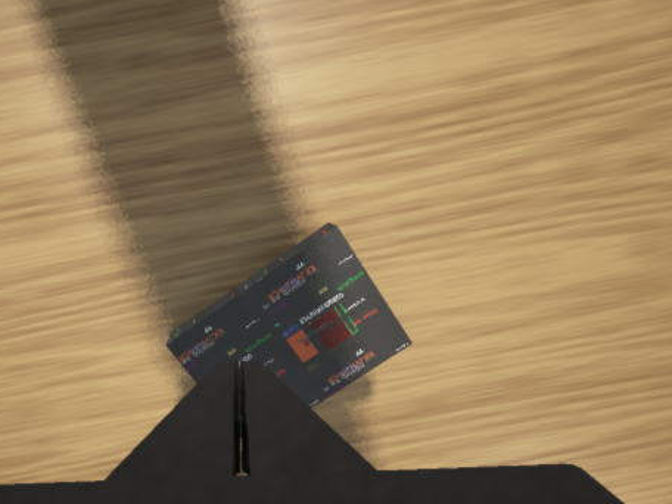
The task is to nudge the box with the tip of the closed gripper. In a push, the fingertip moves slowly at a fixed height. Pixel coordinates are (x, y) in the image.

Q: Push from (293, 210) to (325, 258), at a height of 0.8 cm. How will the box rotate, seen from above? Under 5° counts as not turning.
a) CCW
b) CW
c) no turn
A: b
